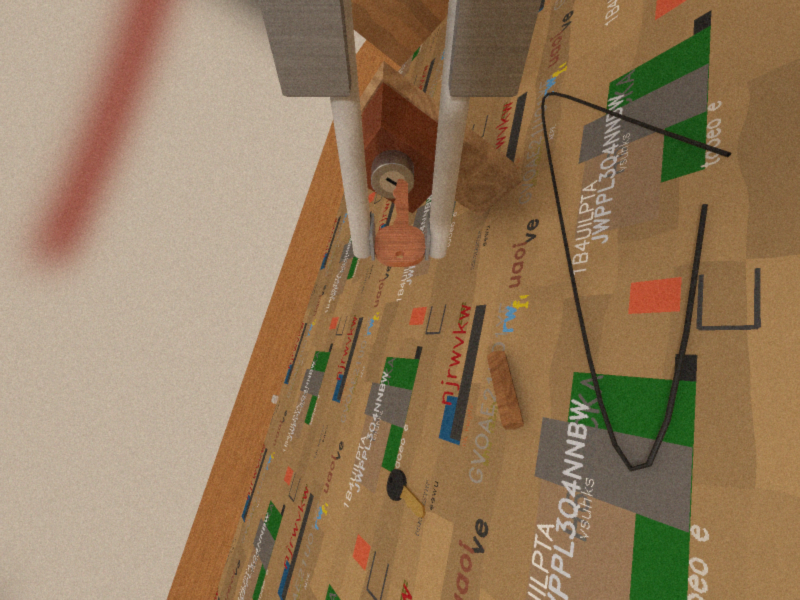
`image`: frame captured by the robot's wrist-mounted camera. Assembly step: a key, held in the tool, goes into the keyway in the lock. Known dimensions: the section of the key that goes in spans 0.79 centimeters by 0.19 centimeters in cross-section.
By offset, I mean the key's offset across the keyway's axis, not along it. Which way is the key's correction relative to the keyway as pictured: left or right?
Left

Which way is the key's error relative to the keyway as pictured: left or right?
Right

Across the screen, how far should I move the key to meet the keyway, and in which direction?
3.9 mm to the left

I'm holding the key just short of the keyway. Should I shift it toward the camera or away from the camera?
I should shift it away from the camera.

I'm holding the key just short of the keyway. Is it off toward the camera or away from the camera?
It's off toward the camera.

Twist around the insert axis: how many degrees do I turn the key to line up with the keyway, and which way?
36.3°, clockwise

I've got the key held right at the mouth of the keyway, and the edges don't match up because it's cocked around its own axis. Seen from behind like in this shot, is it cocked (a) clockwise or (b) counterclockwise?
b
